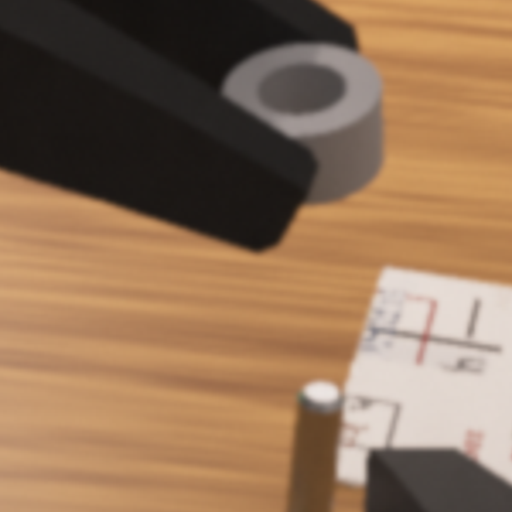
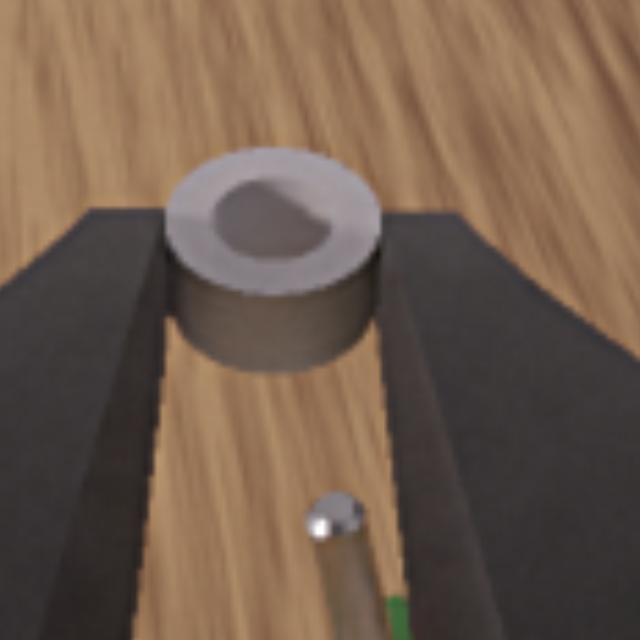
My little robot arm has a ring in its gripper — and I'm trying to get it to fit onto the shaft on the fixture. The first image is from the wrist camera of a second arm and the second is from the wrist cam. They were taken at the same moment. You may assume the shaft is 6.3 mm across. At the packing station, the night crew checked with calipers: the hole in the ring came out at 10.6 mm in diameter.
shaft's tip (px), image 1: (321, 392)
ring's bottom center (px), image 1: (307, 161)
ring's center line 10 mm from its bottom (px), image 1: (302, 91)
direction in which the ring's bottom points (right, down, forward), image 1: [0.09, 0.71, 0.70]
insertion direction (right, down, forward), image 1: [-0.06, 0.81, 0.59]
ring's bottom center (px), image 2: (273, 301)
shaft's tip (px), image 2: (333, 507)
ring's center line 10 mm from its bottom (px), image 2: (273, 220)
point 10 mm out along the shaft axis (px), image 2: (317, 437)
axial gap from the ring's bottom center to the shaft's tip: 31.8 mm
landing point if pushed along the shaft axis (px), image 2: (330, 542)
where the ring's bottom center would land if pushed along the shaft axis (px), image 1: (286, 383)

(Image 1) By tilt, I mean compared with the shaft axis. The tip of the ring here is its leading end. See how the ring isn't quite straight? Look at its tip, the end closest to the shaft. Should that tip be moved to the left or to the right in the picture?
Left

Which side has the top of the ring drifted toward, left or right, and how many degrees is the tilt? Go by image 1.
Left, 8°

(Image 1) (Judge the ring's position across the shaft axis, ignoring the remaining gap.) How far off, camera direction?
1.1 mm too far from the camera.

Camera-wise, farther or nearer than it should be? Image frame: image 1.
Farther

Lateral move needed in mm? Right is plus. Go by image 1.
4.7 mm

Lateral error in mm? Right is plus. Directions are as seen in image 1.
-4.7 mm

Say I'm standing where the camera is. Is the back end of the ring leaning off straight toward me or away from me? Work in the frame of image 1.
Toward

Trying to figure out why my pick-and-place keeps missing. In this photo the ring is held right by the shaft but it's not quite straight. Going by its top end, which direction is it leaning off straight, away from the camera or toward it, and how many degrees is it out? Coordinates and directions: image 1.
Toward the camera, 9°

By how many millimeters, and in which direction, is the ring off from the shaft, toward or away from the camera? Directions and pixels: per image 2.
4.7 mm toward the camera

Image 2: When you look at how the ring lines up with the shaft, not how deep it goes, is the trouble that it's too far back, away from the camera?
No
